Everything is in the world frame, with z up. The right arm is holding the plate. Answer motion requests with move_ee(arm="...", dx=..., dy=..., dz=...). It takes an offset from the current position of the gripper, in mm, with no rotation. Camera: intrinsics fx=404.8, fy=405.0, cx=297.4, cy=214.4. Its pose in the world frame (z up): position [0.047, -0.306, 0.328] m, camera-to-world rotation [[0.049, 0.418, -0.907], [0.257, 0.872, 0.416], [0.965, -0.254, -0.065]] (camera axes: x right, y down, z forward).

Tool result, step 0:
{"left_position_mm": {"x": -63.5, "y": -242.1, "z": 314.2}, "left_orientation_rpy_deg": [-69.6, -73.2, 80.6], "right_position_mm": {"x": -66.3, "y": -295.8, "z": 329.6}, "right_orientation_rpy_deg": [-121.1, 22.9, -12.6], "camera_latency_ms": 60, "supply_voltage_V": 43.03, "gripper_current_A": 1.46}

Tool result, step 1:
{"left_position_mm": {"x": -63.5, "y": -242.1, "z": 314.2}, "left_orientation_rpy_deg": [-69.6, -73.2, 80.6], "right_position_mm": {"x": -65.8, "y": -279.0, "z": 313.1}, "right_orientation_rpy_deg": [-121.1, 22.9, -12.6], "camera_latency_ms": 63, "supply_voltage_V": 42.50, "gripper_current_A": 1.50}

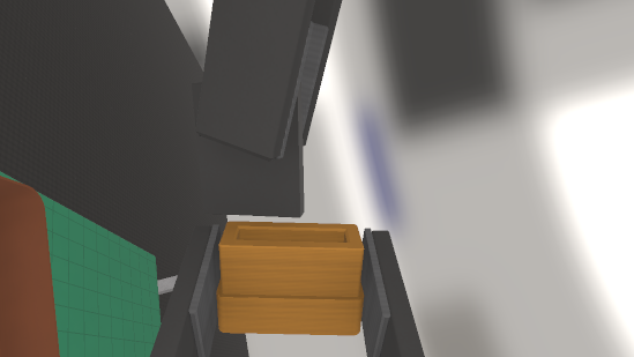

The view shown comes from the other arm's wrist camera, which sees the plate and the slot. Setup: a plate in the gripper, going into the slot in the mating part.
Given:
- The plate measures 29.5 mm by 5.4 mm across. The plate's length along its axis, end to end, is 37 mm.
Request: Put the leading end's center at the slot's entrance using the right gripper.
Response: move_ee(arm="right", dx=5.4, dy=7.1, dz=9.6)
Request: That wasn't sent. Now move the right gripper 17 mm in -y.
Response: move_ee(arm="right", dx=0.0, dy=-17.0, dz=0.0)
